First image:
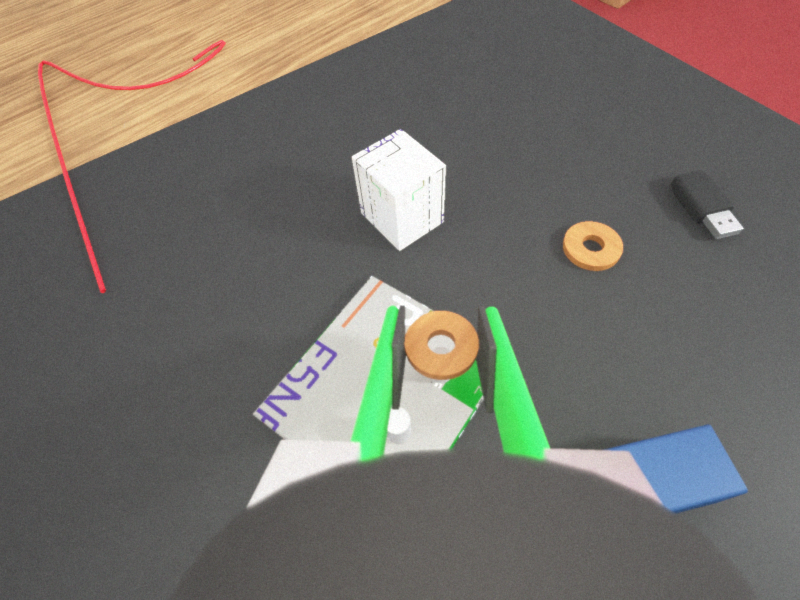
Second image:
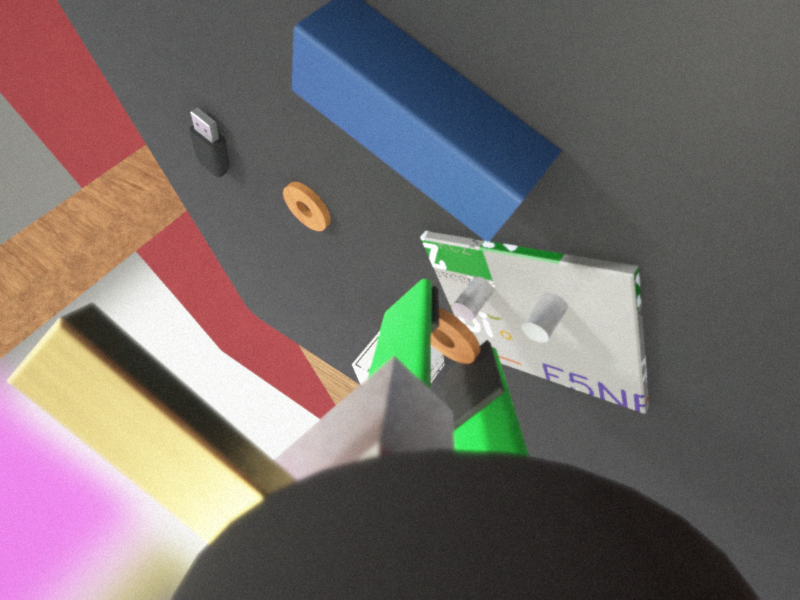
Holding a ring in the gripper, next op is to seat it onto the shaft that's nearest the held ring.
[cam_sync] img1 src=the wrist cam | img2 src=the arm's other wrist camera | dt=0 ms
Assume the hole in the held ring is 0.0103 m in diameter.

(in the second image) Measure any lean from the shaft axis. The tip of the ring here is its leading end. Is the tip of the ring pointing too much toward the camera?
Yes
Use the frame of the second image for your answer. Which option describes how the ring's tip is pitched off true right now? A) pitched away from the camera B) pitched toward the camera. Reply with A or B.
B
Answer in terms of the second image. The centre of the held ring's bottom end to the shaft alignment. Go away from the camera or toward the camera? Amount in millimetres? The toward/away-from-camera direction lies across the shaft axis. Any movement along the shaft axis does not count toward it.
0 mm
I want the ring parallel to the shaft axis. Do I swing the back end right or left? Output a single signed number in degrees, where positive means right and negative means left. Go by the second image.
1
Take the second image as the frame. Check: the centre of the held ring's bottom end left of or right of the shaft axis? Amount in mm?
0 mm
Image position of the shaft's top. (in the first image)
(440, 357)
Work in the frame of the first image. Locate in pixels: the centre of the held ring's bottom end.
(441, 347)
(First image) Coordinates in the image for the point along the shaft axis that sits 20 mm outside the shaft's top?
(442, 334)
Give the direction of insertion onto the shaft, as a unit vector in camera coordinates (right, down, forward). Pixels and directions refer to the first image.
[0.05, 0.53, 0.85]
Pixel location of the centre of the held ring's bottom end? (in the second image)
(449, 330)
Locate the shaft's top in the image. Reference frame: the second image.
(462, 312)
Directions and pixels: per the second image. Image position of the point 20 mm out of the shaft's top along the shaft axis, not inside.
(433, 351)
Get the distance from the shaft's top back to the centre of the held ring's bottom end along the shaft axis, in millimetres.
9 mm
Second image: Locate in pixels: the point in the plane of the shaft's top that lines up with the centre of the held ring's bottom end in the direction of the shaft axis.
(463, 312)
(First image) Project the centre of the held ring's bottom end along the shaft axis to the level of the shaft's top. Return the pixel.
(440, 357)
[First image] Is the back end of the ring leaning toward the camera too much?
No
